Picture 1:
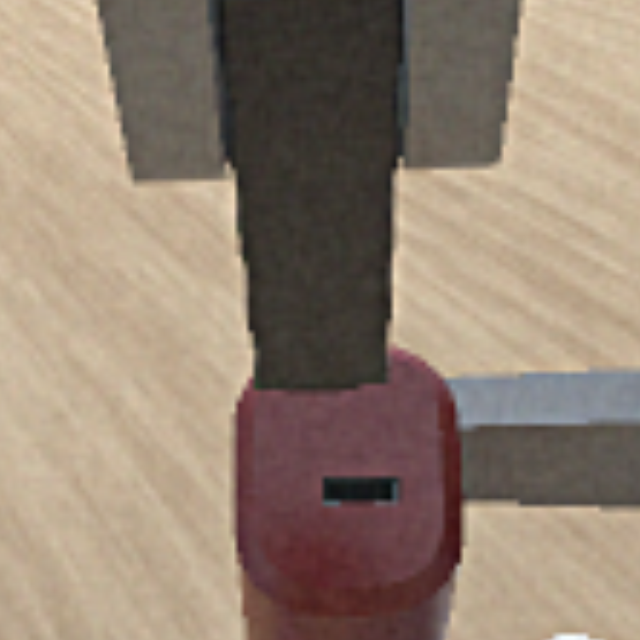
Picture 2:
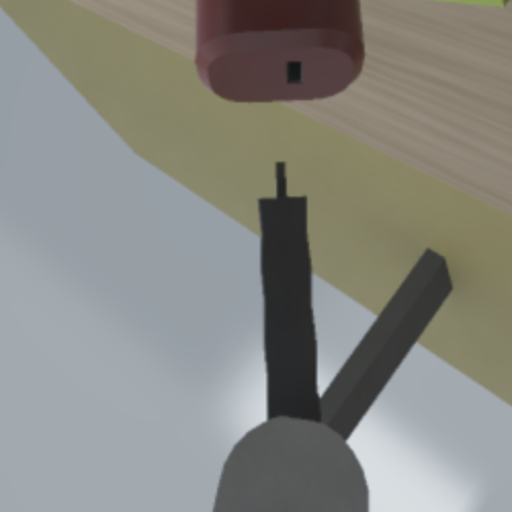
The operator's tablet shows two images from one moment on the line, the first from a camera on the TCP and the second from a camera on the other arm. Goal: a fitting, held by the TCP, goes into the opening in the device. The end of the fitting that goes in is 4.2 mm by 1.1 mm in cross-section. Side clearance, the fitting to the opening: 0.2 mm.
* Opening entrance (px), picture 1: (361, 490)
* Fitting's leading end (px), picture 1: (321, 384)
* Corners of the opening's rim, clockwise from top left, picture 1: (325, 481), (396, 479), (397, 499), (325, 501)
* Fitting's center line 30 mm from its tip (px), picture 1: (311, 52)
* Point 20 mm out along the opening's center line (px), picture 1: (369, 329)
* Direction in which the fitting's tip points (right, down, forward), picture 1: [0.07, 0.28, 0.96]
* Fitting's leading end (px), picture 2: (280, 168)
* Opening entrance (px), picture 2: (294, 73)
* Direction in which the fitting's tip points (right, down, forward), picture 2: [-0.03, -0.93, 0.36]
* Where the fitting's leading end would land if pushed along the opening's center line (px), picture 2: (277, 84)
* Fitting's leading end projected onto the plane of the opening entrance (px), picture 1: (320, 463)
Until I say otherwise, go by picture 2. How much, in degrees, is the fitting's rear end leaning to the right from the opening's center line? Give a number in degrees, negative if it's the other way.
1
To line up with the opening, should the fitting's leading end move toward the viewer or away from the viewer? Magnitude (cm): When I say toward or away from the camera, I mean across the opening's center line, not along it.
Toward, 0.2 cm
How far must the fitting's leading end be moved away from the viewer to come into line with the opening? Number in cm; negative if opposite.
-0.2
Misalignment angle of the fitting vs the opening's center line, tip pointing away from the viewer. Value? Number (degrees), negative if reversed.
-1
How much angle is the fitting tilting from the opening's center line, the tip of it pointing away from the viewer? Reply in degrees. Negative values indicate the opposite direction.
-1
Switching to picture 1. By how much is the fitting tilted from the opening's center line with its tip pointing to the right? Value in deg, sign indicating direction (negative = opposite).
1
